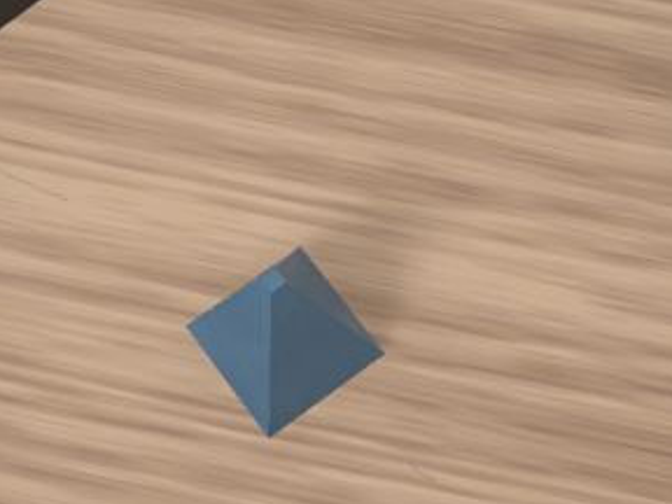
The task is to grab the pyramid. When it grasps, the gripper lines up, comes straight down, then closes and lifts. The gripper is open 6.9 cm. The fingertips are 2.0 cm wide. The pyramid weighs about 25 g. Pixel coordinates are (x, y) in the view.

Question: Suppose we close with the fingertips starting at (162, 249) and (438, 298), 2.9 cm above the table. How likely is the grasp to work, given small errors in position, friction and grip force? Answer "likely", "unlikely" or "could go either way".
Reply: could go either way
